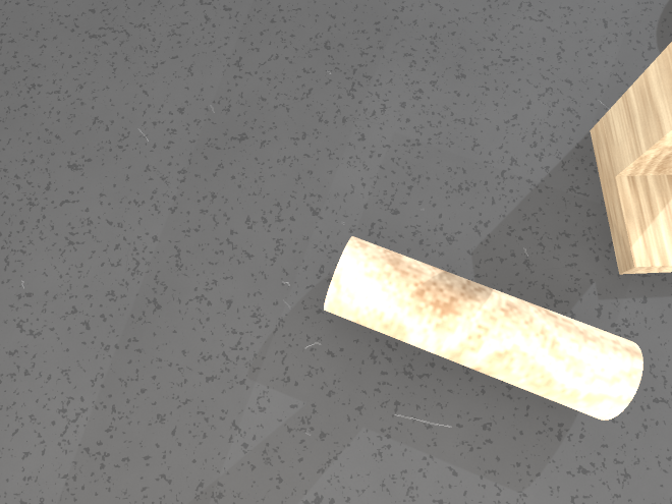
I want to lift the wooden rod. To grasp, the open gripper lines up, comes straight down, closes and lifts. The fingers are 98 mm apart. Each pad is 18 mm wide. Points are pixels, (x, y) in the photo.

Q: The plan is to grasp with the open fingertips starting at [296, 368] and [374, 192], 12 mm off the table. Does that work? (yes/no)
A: yes
